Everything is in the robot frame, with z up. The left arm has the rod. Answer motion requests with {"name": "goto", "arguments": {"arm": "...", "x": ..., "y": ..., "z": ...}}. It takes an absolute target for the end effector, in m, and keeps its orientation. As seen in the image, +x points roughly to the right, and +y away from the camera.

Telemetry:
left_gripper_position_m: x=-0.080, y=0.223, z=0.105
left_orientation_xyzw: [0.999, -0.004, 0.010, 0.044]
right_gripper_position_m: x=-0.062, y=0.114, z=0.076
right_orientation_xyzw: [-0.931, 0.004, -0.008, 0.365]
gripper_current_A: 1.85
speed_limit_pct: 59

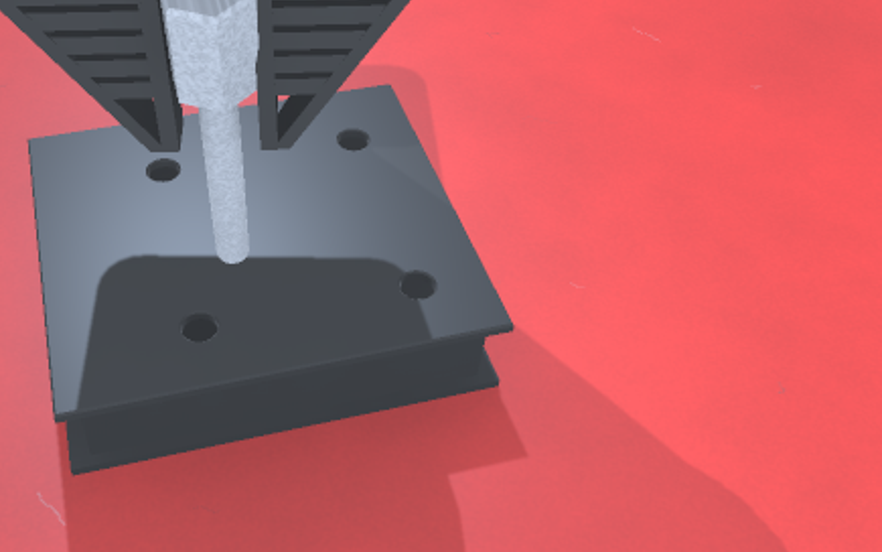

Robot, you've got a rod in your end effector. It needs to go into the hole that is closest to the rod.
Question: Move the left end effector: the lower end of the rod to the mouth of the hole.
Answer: {"name": "goto", "arguments": {"arm": "left", "x": -0.086, "y": 0.223, "z": 0.087}}
